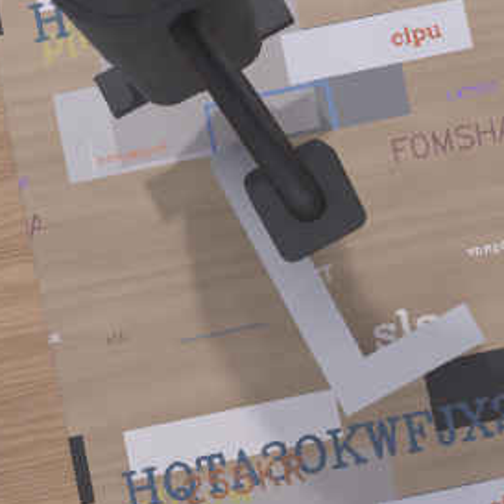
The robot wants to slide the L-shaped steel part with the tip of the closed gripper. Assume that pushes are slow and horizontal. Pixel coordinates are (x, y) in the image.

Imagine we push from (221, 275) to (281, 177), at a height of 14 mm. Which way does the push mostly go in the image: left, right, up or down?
up

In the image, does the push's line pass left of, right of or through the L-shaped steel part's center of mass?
Left of it

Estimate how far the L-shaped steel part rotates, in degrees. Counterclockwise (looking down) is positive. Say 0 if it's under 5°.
-22
